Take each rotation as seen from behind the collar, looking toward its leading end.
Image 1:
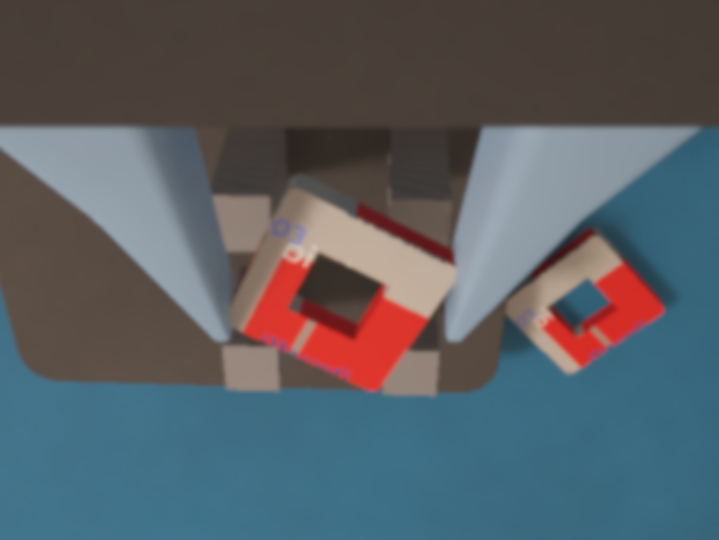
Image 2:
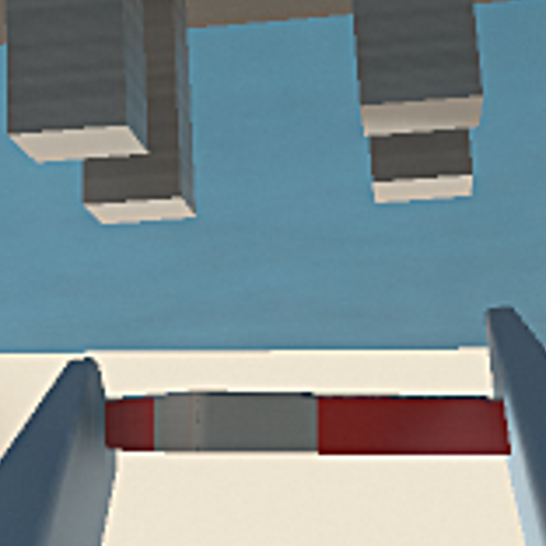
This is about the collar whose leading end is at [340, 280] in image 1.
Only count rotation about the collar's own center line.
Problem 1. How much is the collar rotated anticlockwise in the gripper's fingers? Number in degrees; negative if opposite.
-26

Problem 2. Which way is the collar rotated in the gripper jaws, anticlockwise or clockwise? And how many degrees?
Clockwise, 26 deg
